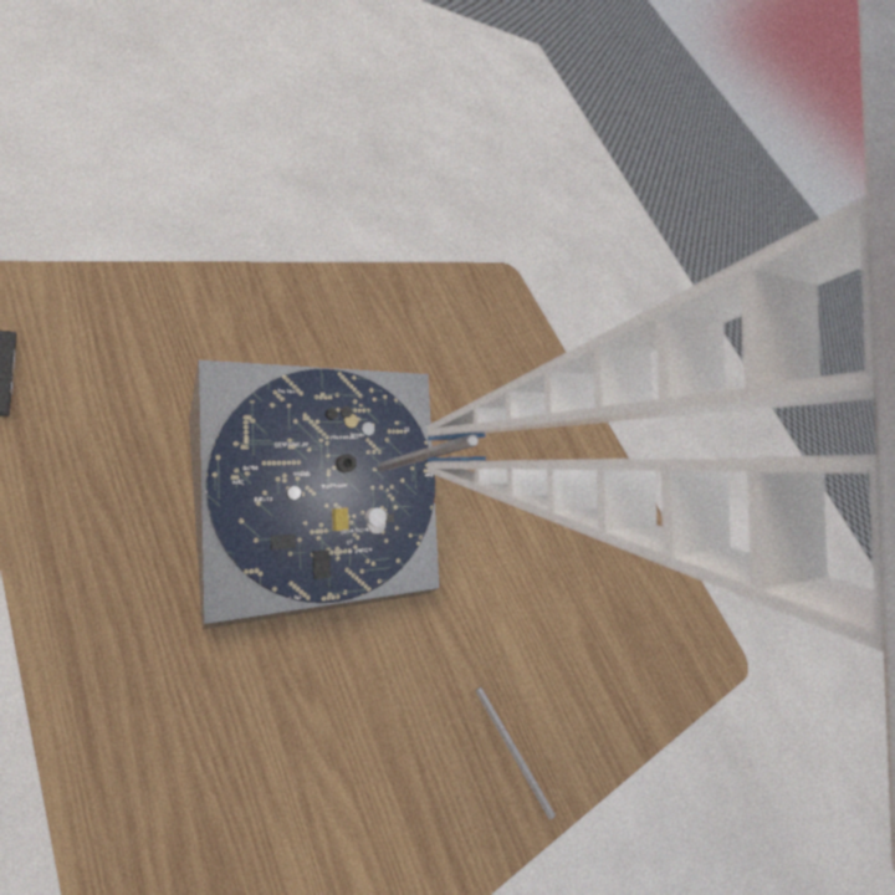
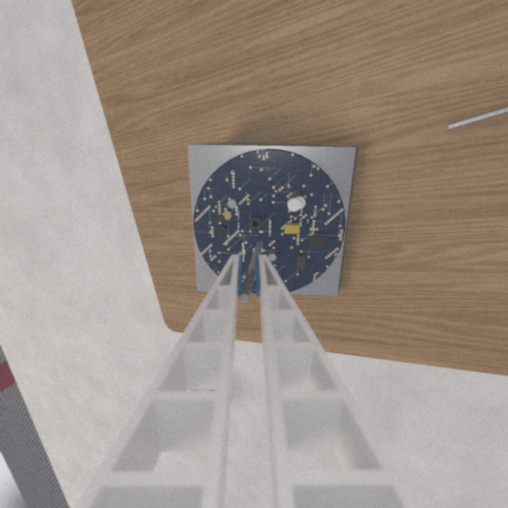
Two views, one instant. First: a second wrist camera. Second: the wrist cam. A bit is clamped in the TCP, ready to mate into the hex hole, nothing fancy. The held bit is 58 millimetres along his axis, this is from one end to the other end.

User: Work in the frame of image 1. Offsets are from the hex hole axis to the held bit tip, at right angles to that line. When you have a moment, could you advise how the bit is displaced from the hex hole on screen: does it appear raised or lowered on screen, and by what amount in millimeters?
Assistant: Lowered, 3.8 mm
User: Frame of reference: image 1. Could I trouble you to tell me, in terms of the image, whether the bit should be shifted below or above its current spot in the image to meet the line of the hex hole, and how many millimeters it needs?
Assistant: Above, 3.8 mm
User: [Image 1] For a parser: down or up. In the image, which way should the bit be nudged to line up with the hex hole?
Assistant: up
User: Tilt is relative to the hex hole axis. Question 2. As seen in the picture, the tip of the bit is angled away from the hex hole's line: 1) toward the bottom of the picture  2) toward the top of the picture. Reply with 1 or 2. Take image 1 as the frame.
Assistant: 1
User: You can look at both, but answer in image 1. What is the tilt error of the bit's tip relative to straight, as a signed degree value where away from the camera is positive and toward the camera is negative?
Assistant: -2.3°
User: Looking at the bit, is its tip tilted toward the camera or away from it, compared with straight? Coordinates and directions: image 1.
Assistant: toward
